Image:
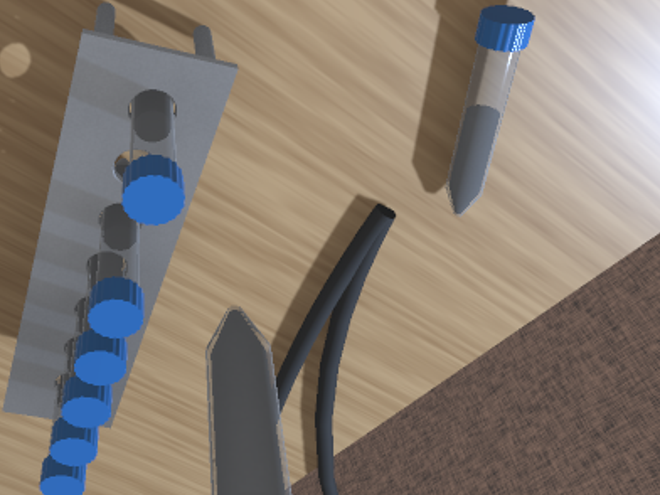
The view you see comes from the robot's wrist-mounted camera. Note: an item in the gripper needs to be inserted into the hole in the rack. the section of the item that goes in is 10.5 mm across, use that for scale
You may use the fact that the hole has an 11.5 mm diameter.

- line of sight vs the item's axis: 44°
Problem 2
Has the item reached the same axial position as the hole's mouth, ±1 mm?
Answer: no
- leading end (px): (234, 311)
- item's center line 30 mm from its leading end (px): (248, 467)
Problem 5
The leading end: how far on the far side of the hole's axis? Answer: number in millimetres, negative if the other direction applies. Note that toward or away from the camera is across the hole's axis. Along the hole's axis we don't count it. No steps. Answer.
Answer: -15.9
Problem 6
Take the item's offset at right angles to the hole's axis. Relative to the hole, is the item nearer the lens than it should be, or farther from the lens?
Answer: Nearer
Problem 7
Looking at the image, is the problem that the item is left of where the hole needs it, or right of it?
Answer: It's right of it.
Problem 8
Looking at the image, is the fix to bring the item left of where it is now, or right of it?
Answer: The fix is to bring it left.
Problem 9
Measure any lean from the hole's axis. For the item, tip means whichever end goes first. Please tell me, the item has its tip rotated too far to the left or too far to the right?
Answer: Too far to the right.
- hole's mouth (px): (135, 168)
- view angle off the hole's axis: 35°
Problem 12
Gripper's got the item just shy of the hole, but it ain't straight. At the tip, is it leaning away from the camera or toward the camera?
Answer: Away
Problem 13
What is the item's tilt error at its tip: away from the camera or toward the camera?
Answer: The tip is off by 2° away from the camera.
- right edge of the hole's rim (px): (157, 167)
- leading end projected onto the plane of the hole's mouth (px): (207, 112)
